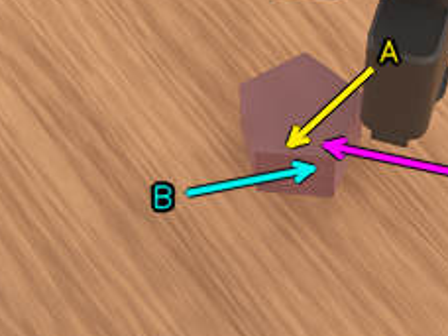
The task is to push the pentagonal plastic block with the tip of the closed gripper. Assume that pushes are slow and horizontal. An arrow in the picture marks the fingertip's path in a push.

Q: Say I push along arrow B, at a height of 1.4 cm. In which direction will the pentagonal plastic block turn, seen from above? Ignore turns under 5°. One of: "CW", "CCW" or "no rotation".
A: CCW
